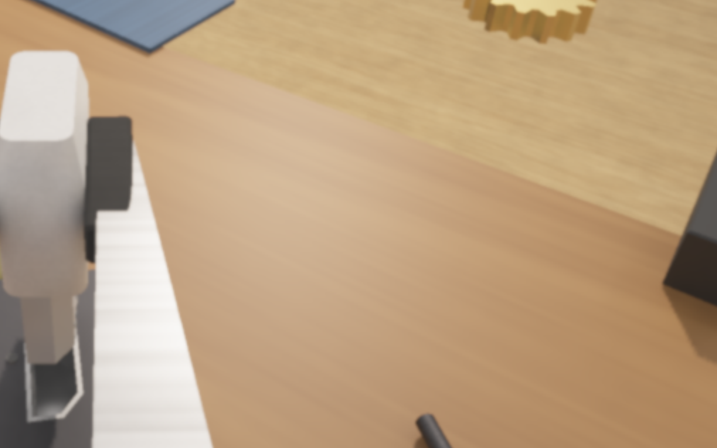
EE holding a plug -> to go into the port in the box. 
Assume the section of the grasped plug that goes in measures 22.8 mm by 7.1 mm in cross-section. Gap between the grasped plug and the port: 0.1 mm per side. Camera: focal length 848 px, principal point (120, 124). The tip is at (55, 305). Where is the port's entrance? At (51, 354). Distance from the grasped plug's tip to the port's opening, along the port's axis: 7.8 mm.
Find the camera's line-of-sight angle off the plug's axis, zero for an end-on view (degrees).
40.6
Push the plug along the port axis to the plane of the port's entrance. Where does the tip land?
(58, 337)
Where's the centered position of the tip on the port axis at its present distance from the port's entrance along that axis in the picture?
(48, 322)
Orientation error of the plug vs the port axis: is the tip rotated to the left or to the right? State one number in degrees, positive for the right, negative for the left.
-1.1
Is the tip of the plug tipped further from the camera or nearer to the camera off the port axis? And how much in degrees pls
2.1° further
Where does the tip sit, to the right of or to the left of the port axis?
right
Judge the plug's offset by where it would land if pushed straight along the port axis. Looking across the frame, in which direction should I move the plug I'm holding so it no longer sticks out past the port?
To the left.
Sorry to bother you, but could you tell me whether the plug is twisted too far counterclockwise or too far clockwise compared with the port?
Clockwise
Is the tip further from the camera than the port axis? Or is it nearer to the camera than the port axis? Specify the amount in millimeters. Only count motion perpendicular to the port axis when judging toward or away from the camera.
3.3 mm further
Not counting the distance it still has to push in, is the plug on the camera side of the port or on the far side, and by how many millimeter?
On the far side, 3.3 mm.
